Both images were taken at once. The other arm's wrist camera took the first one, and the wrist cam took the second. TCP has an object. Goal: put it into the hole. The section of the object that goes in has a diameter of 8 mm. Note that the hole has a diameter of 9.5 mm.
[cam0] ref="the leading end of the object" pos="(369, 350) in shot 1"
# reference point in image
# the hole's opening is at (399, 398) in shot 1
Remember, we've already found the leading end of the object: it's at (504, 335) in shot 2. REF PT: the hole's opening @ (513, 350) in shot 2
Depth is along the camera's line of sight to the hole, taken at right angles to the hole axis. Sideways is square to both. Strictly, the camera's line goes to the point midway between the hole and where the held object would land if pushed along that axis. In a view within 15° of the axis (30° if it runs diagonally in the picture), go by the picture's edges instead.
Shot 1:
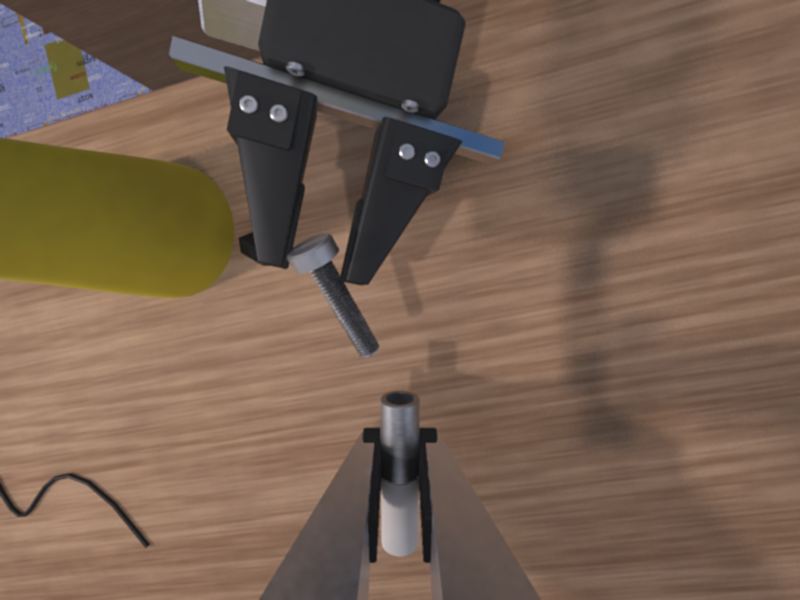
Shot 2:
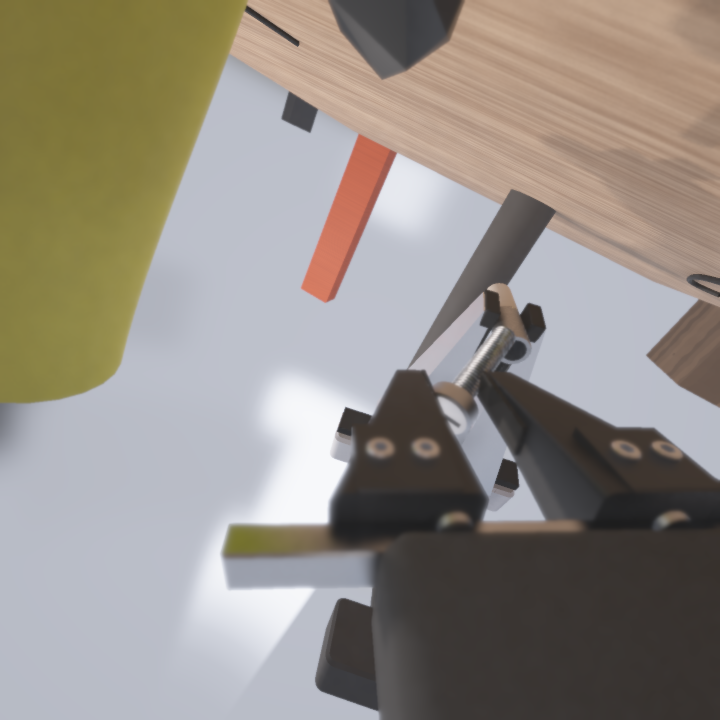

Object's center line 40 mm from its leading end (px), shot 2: (449, 408)

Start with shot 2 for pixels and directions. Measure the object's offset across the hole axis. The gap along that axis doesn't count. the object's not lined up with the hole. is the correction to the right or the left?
to the right

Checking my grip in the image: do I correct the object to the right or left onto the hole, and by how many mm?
Right, 1.5 mm
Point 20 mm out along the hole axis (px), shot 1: (399, 340)
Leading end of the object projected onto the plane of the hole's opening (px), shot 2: (500, 318)
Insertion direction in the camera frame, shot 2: [0.20, -0.54, 0.82]
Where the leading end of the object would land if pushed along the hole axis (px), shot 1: (370, 384)
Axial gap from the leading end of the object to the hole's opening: 12.9 mm
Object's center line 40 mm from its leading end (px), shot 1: (313, 253)
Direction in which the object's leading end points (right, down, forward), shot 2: [0.62, -0.56, 0.56]

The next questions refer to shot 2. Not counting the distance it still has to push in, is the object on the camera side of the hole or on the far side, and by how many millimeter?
On the camera side, 15.1 mm.

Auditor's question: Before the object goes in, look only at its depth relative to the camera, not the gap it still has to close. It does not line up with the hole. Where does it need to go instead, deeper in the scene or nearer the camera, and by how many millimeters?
Deeper in the scene, 15.1 mm
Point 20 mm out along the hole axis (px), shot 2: (522, 380)

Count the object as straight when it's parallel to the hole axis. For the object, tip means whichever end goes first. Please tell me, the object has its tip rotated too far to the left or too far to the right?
Too far to the right.

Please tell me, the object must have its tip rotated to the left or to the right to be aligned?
To the left.
